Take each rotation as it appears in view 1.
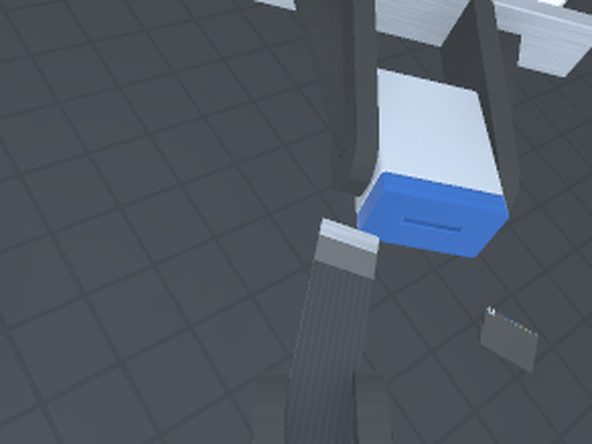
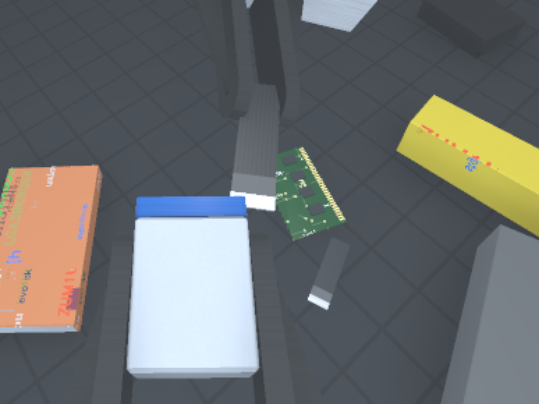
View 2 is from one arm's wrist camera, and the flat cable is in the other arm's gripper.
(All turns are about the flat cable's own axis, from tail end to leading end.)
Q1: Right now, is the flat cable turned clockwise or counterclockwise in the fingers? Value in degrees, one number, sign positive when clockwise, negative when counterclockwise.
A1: 19
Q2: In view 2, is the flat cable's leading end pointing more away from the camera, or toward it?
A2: toward
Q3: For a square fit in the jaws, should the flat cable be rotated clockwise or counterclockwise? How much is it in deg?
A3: counterclockwise, 19°
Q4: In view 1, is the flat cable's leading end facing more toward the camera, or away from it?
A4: away
